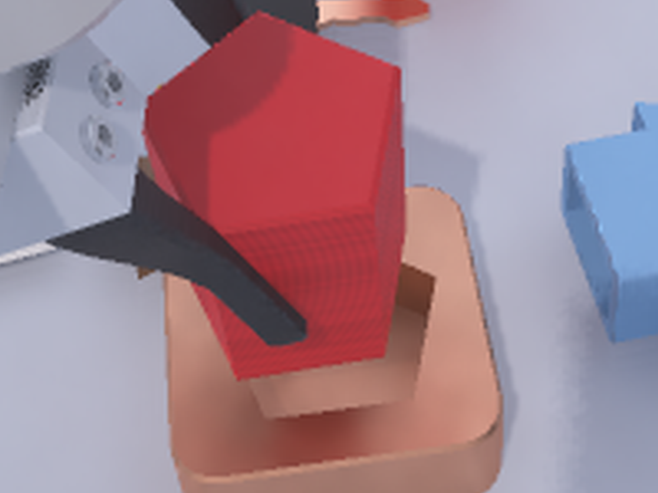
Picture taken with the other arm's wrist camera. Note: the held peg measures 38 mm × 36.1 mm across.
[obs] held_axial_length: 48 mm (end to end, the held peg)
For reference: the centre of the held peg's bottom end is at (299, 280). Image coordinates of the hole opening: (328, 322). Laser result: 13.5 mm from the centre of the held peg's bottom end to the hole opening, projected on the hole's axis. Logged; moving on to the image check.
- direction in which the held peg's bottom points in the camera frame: [0.04, 0.59, 0.80]
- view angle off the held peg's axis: 27°
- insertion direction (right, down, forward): [0.05, 0.69, 0.72]
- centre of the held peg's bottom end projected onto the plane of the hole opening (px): (305, 325)
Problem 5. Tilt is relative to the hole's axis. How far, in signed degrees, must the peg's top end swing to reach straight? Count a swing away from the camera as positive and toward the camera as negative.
+8°
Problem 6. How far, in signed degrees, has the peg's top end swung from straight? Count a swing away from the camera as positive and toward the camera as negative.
-8°
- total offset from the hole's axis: 4.0 mm
